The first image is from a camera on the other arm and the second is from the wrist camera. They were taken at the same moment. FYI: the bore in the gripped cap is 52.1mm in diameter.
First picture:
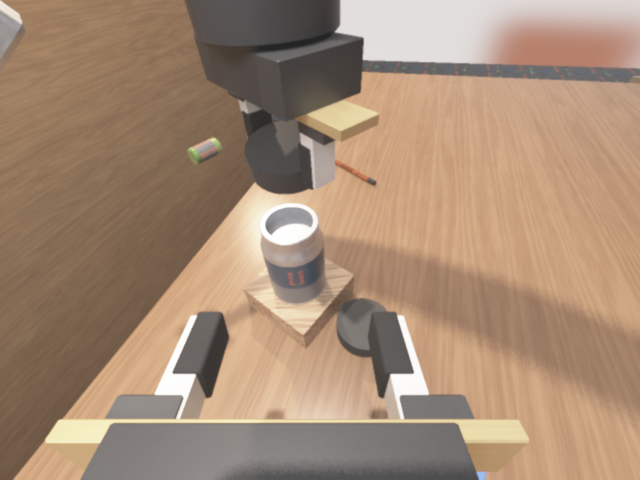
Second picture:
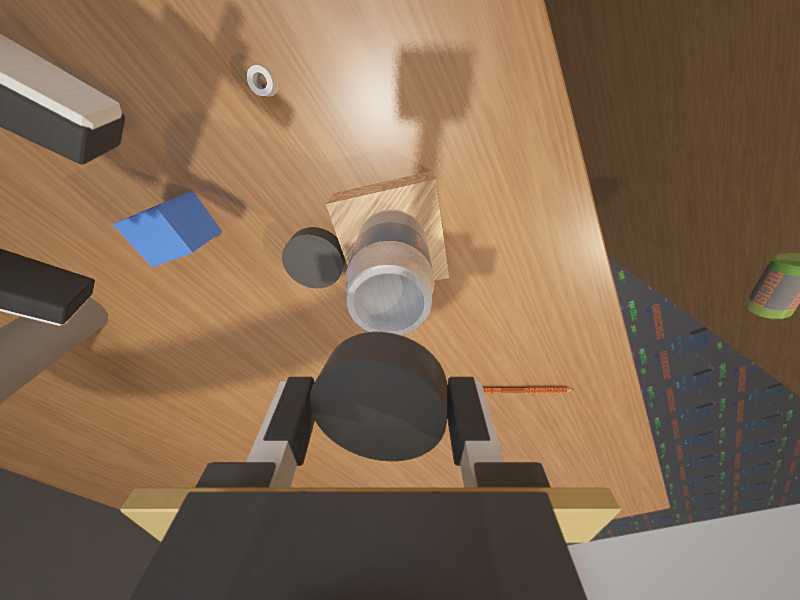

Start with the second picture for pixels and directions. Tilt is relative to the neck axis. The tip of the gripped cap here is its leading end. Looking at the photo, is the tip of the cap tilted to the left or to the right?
To the right.
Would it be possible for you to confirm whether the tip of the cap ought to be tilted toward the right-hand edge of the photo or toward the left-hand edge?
It ought to be tilted toward the left-hand edge.
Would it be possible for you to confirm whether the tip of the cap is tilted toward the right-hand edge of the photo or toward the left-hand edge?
It is tilted toward the right-hand edge.
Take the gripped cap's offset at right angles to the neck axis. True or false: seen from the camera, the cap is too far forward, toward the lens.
False
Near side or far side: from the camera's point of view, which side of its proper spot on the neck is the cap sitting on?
Far side
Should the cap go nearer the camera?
Yes
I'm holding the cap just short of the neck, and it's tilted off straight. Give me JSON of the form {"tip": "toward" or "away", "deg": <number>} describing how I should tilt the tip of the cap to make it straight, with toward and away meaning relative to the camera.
{"tip": "toward", "deg": 7}
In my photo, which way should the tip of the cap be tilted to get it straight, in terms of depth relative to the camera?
Toward the camera
